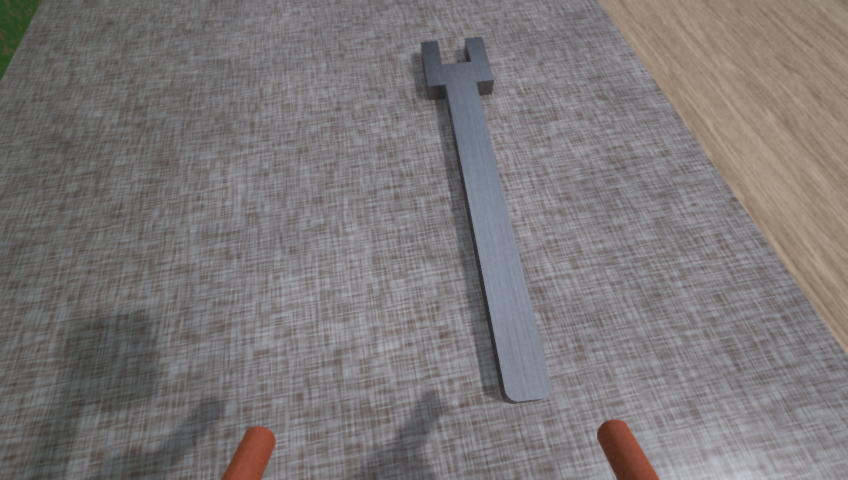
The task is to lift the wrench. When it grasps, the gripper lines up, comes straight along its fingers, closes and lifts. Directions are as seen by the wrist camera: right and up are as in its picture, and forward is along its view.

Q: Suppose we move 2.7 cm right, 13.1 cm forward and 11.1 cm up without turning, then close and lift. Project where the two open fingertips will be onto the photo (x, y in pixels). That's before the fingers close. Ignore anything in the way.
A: (397, 160) and (546, 156)

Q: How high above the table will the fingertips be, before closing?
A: 1.1 cm

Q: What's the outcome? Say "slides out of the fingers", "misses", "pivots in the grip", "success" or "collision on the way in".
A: success

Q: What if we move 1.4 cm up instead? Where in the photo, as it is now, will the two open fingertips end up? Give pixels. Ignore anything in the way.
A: (275, 391) and (596, 384)

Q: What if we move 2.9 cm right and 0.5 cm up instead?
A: (372, 421) and (694, 415)

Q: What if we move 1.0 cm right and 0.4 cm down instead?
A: (308, 450) and (629, 444)

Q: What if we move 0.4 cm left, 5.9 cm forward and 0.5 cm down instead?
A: (316, 381) and (527, 376)

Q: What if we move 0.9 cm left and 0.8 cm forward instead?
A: (257, 425) and (557, 419)

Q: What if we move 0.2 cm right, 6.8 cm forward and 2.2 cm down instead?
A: (335, 410) and (537, 406)
